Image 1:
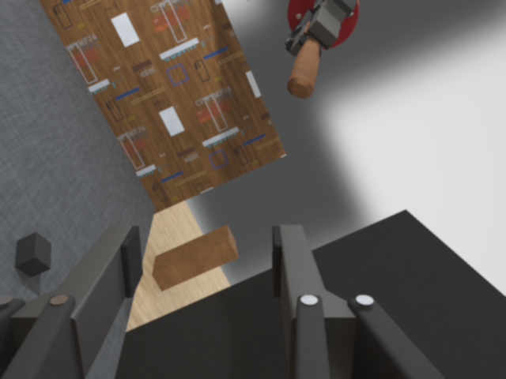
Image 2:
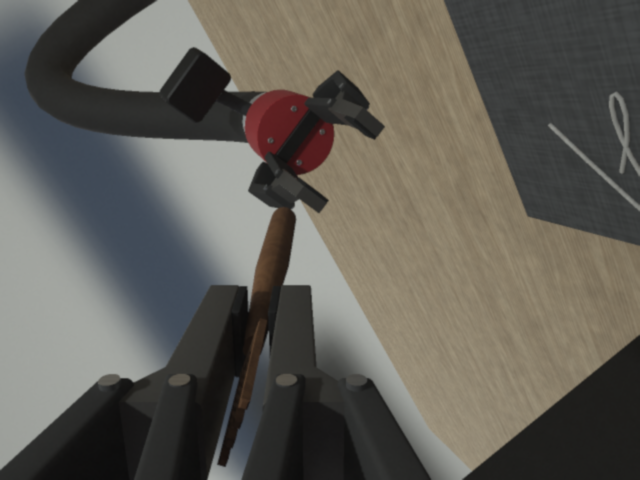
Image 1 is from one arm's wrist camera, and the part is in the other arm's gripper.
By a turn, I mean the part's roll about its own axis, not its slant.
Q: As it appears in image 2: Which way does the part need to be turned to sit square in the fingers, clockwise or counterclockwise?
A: counterclockwise
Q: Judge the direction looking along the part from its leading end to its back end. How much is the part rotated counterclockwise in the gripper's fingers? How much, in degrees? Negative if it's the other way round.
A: +20
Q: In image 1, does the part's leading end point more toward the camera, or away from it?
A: toward
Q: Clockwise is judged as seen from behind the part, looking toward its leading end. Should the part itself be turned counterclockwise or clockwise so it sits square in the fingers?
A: counterclockwise
